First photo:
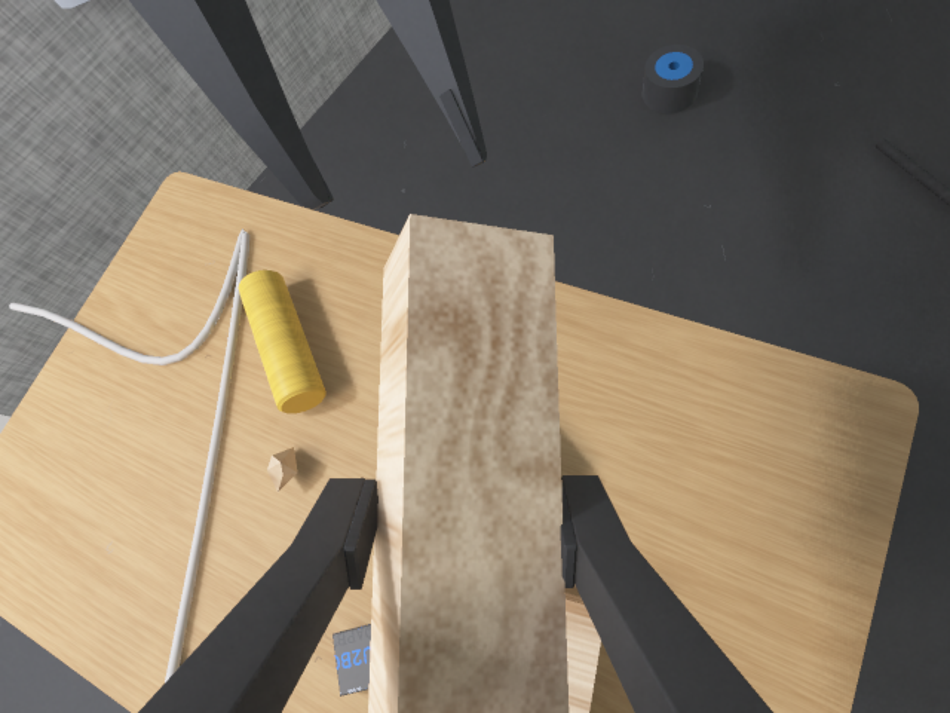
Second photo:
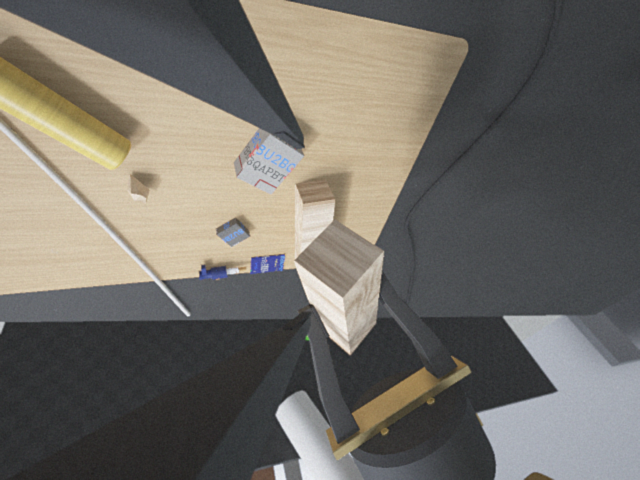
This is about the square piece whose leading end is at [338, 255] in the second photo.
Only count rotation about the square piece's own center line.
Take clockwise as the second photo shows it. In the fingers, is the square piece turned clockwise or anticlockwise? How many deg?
Anticlockwise, 20°

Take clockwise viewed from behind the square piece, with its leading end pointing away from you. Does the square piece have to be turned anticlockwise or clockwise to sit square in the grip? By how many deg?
Anticlockwise, 20°
